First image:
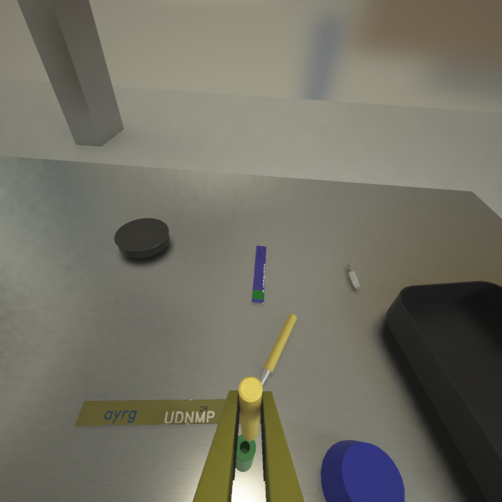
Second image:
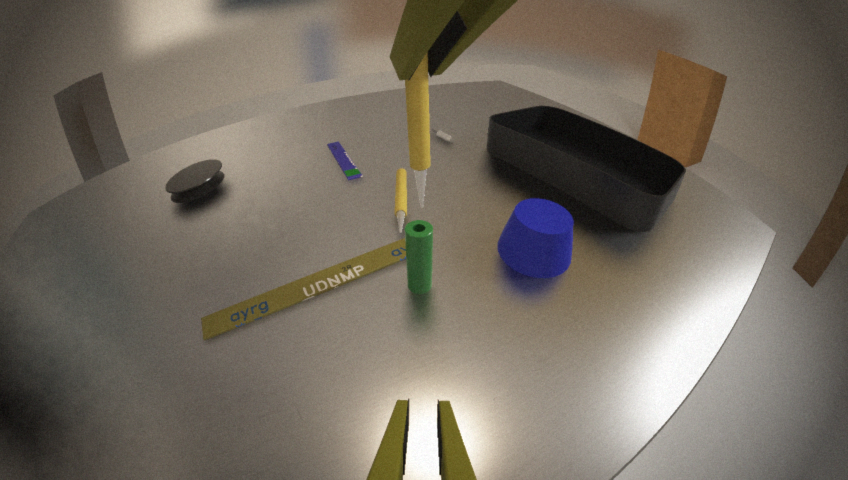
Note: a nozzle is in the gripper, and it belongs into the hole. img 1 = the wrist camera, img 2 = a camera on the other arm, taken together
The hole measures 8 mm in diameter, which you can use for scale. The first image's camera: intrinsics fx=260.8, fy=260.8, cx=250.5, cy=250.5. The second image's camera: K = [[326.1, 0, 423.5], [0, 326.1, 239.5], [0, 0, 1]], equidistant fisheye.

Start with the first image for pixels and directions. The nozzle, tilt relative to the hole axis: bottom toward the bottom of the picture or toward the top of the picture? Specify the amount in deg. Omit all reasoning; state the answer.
1° up
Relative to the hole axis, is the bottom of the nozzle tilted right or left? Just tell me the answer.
Right
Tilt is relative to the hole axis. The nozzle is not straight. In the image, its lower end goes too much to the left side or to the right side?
right
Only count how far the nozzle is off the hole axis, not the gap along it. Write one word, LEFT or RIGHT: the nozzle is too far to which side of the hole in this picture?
RIGHT
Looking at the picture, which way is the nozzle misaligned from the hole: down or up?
Up
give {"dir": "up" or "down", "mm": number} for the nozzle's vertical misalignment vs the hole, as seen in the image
{"dir": "up", "mm": 1.7}
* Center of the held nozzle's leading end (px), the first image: (249, 440)
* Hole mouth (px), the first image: (244, 447)
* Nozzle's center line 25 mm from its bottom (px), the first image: (249, 432)
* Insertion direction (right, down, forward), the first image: [-0.04, 0.73, 0.68]
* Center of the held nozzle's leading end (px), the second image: (421, 207)
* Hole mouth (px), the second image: (418, 228)
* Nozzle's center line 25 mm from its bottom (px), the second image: (420, 170)
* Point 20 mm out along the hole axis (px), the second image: (418, 200)
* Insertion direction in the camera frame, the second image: [0.00, 0.77, 0.64]
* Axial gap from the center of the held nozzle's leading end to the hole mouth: 13.3 mm
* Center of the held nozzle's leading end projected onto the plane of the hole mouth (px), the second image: (422, 224)
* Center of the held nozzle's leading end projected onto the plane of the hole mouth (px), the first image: (248, 444)
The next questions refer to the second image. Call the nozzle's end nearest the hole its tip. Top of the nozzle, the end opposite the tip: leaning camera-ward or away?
Camera-ward
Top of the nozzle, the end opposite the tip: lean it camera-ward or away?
Away
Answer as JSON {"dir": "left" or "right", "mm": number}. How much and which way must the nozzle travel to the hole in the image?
{"dir": "left", "mm": 2.0}
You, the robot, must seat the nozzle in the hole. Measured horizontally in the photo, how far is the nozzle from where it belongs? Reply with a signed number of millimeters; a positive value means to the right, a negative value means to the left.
+2.0 mm
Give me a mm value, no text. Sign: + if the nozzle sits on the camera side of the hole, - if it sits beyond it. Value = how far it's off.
-3.1
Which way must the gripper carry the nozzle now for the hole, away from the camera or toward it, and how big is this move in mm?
Toward the camera, 3.1 mm.
